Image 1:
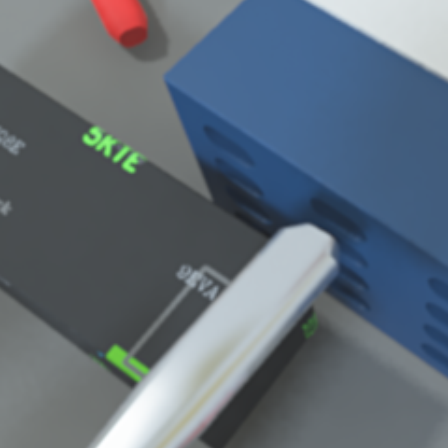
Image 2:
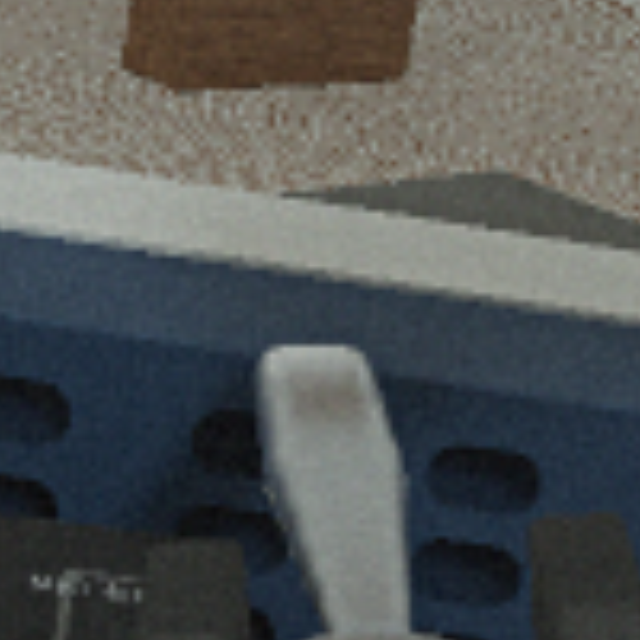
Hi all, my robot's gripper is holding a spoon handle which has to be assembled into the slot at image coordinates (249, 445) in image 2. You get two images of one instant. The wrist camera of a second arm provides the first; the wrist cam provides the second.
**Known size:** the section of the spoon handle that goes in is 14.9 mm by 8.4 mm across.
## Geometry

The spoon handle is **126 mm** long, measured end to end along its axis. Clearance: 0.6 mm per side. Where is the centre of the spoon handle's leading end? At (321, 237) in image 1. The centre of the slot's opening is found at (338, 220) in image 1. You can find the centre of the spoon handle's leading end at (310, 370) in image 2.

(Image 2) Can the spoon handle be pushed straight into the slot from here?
Not yet. Tilt the spoon handle's tail end 2.3 degrees left and 5.2 degrees farther from the camera, pivoting on its leading end. Roll it 8.7 degrees clockwise, as seen from its tail end. Shift the spoon handle 8.2 mm left and 14.8 mm farther from the camera. Then push it straight in.
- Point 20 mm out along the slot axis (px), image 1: (280, 287)
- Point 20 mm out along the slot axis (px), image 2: (248, 508)
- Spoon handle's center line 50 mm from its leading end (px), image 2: (340, 501)
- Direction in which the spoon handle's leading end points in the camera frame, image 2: [-0.06, -0.14, 0.99]
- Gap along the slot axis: 11.0 mm
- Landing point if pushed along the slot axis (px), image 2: (309, 341)
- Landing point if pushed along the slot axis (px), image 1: (355, 198)
